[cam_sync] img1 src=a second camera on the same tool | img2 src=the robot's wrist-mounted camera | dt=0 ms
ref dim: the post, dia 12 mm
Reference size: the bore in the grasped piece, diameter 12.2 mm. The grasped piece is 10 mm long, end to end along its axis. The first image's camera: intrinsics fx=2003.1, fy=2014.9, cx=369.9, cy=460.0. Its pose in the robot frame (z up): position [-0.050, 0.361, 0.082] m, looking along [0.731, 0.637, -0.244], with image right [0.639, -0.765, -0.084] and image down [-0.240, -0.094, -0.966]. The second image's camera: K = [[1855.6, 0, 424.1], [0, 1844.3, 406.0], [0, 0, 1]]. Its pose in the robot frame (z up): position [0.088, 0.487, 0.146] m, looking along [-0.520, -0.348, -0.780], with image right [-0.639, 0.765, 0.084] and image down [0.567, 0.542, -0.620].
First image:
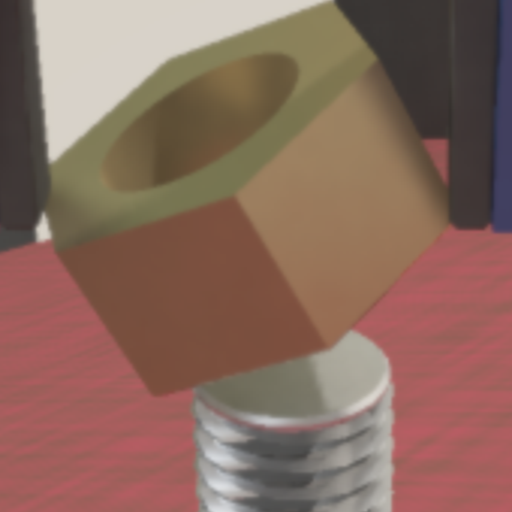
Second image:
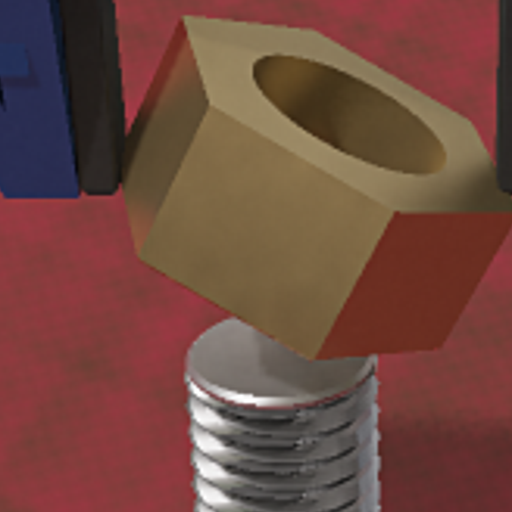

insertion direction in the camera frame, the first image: [0.00, 0.83, 0.56]
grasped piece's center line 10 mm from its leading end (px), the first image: x=200, y=124
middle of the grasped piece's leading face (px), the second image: x=276, y=258
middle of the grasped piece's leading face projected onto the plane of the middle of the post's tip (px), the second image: x=280, y=351
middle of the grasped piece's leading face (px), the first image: x=288, y=269
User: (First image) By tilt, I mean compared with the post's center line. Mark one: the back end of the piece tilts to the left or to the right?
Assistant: left
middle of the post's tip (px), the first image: x=291, y=367
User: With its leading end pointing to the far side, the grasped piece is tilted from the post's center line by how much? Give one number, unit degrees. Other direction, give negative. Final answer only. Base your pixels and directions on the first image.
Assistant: 0
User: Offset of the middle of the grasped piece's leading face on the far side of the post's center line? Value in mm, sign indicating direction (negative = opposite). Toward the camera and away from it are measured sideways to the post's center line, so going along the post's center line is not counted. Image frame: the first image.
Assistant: 0.0
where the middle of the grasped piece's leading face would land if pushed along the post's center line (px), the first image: x=291, y=367
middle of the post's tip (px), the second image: x=280, y=351
